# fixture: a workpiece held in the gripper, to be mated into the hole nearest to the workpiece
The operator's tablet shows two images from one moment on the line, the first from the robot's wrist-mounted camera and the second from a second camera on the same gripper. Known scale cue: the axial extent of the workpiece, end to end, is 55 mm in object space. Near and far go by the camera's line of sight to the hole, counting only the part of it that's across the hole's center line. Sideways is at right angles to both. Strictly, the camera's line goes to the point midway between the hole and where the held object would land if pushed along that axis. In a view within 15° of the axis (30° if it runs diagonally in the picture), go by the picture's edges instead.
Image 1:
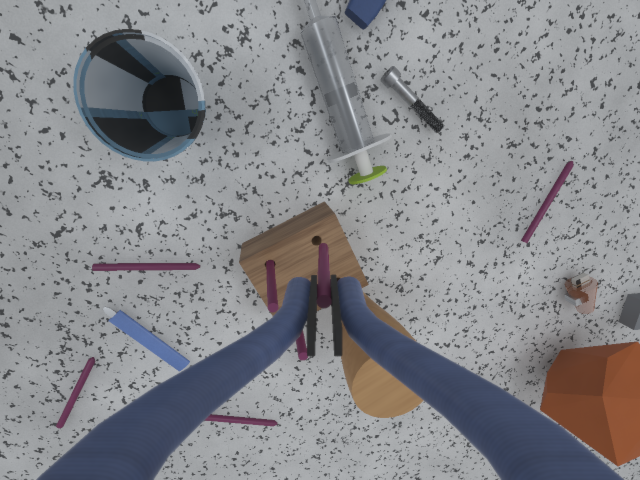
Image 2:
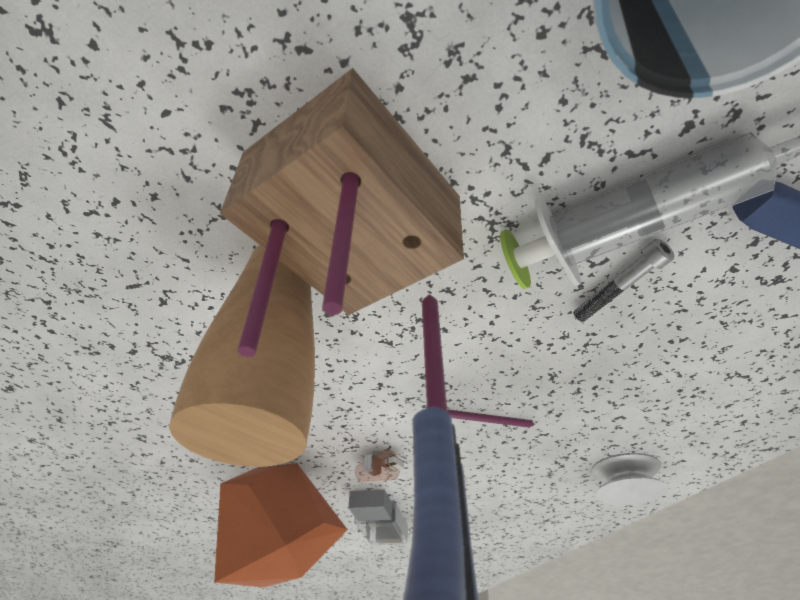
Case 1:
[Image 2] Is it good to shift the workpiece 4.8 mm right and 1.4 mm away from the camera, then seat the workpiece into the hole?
Not yet. That move goes the wrong way. Tilt the workpiece's rear end 10 deg away from the camera, pivoting on its tip. Move the workpiece 4.8 mm left and 1.4 mm away from the camera. Then slide it straight in.
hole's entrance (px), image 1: [316, 240]
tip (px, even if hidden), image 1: [323, 245]
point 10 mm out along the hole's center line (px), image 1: [320, 247]
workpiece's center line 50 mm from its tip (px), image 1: [323, 293]
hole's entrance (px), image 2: [411, 242]
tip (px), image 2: [429, 296]
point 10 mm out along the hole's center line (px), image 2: [411, 267]
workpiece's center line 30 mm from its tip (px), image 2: [435, 384]
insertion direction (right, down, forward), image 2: [0.03, -0.75, 0.66]
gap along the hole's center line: 21.6 mm
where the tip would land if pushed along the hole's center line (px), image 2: [428, 239]
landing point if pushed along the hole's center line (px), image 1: [315, 231]
